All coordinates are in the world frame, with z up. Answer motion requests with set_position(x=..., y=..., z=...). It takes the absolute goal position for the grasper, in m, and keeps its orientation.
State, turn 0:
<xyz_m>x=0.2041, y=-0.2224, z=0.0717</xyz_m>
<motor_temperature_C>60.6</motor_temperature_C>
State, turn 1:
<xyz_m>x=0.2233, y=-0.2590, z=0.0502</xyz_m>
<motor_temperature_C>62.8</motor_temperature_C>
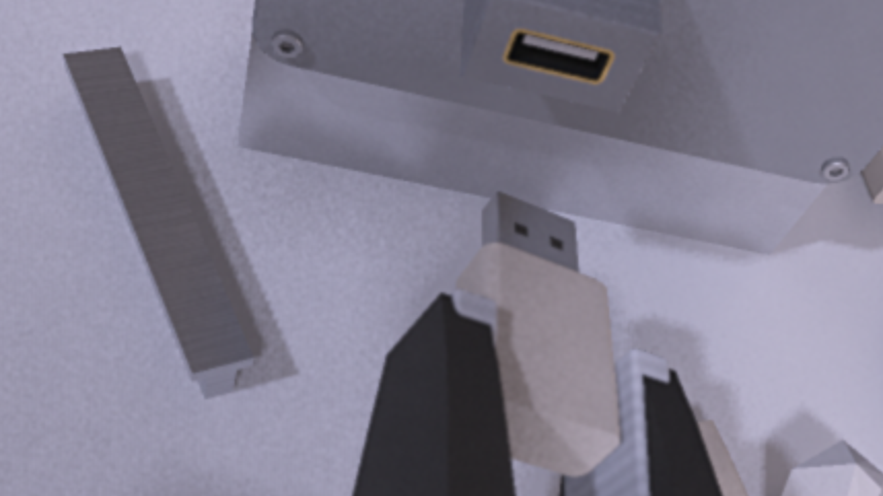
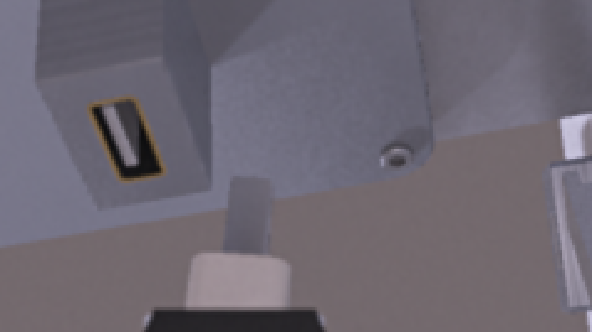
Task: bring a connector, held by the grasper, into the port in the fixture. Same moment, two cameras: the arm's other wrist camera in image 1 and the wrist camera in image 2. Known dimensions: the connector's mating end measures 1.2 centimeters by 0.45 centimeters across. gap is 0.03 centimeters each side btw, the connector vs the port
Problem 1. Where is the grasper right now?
x=0.2233, y=-0.2590, z=0.0502
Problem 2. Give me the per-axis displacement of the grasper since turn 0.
x=0.0192, y=-0.0366, z=-0.0215
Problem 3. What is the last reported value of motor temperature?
62.8 C
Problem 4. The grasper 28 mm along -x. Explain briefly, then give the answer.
Now at x=0.2233, y=-0.2590, z=0.0502
Move by x=-0.0280, y=0.0000, z=0.0000
x: 0.2233 - 0.0280 = 0.1953
y: -0.2590 + 0.0000 = -0.2590
z: 0.0502 + 0.0000 = 0.0502
Final answer: set_position(x=0.1953, y=-0.2590, z=0.0502)
